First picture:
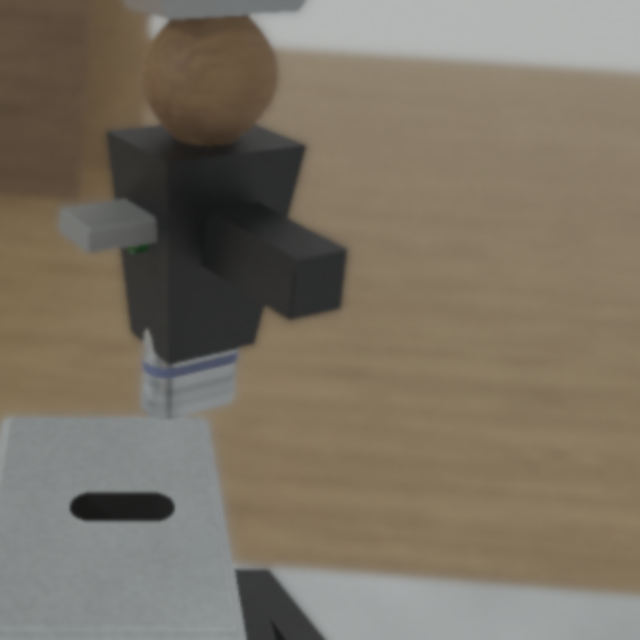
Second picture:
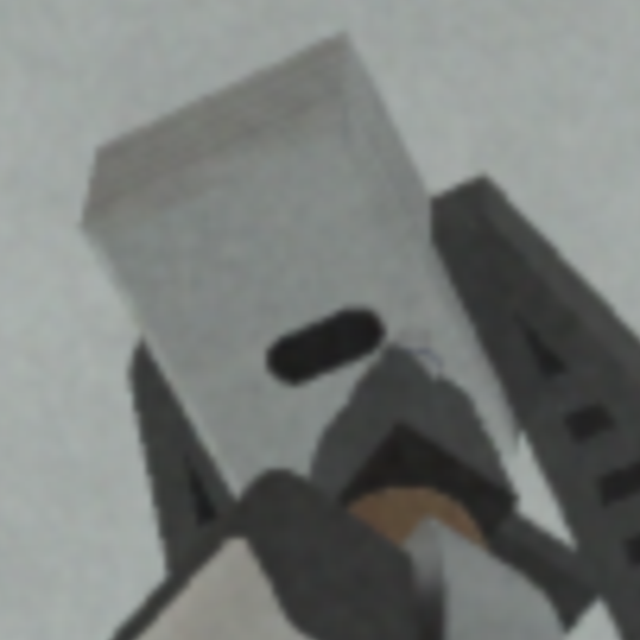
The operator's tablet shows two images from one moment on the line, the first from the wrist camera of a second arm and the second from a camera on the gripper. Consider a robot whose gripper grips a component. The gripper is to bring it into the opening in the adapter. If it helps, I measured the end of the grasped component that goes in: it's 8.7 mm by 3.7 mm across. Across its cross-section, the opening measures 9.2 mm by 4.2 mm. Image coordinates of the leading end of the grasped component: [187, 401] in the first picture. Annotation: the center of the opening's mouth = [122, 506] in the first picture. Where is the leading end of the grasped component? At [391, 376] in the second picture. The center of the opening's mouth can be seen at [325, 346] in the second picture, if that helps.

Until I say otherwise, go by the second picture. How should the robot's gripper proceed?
Swing the component's rear end 2 degrees to the far side, pivoting on its tip. Twist it 28 degrees clockwise, as seen from its rear end. Move the component 4.7 mm left and 2.8 mm to the far side. Then guide it straight in.
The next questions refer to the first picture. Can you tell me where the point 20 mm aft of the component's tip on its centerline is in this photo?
[202, 175]
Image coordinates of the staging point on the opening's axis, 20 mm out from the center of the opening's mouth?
[123, 298]
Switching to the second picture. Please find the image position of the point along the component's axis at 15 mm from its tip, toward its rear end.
[396, 475]
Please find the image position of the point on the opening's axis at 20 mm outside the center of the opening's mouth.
[320, 481]
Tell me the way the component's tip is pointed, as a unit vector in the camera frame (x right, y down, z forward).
[0.00, -0.55, 0.83]
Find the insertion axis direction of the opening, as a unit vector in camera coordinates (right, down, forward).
[0.01, -0.58, 0.81]
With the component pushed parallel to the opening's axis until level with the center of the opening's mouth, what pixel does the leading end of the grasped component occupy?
[391, 311]
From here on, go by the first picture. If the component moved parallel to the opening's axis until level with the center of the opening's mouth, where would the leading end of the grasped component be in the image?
[184, 503]
